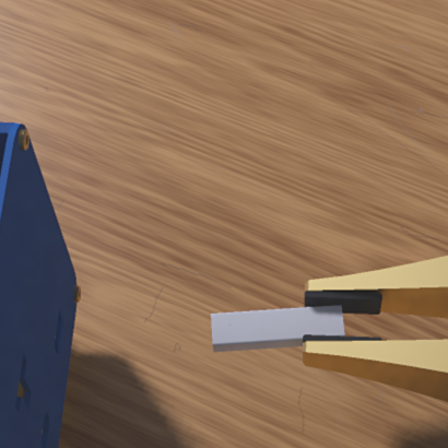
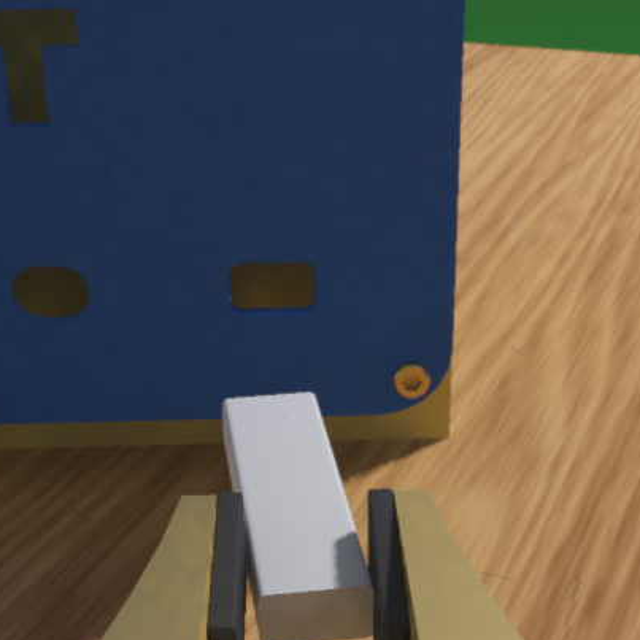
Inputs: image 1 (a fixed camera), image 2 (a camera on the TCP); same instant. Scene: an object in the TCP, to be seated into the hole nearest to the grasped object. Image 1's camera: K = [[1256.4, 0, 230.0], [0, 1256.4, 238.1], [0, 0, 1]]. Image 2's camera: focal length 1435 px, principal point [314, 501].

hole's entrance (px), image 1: [59, 332]
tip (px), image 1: [212, 333]
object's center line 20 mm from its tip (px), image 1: [286, 328]
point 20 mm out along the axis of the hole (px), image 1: [131, 335]
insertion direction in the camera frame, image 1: [-1.00, -0.03, 0.07]
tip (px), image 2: [269, 418]
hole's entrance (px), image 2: [272, 288]
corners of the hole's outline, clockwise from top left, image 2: [228, 265], [313, 263], [314, 311], [230, 313]
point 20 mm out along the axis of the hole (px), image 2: [270, 354]
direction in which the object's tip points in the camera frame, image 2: [-0.14, -0.51, 0.85]
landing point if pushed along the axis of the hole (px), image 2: [272, 266]
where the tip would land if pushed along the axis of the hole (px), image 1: [57, 327]
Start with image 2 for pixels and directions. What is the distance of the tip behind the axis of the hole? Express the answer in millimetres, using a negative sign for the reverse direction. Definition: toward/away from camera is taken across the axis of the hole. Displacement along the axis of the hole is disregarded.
-3
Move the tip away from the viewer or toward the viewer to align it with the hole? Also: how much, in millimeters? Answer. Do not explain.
3 mm away
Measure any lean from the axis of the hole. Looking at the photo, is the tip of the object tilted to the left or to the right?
To the left.
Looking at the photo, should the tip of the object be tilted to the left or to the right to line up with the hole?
To the right.
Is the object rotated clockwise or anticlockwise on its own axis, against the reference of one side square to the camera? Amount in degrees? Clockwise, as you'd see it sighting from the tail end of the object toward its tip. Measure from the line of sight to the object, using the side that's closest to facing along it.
10 degrees clockwise
